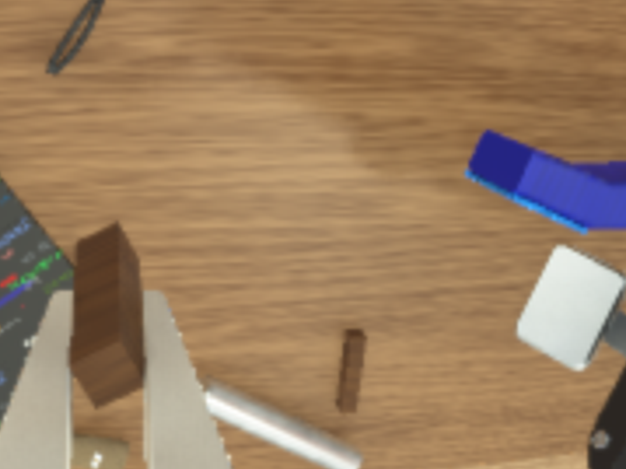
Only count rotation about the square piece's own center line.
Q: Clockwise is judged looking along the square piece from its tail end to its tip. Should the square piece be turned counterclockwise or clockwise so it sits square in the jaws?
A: clockwise
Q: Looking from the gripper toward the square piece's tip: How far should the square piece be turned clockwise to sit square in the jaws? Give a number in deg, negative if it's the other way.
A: 28
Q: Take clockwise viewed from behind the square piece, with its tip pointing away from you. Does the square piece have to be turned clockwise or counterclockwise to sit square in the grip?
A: clockwise
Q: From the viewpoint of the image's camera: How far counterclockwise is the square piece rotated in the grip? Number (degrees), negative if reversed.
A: 28
